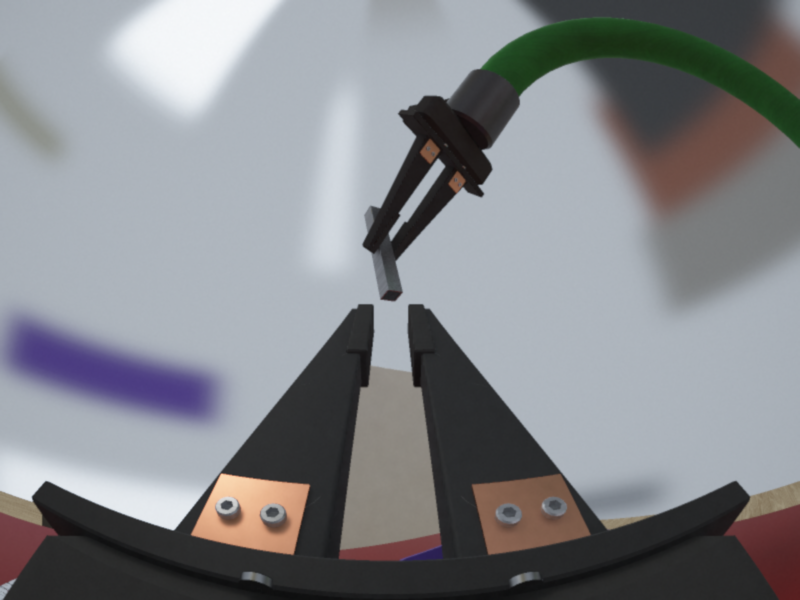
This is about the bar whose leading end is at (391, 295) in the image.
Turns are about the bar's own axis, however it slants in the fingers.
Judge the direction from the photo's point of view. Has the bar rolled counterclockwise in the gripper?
Yes

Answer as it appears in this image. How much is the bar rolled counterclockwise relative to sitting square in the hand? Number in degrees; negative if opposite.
24

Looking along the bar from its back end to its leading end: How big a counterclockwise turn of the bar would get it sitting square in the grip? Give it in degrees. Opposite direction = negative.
24

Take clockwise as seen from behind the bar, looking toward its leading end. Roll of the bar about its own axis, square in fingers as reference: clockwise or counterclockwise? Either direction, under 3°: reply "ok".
Clockwise
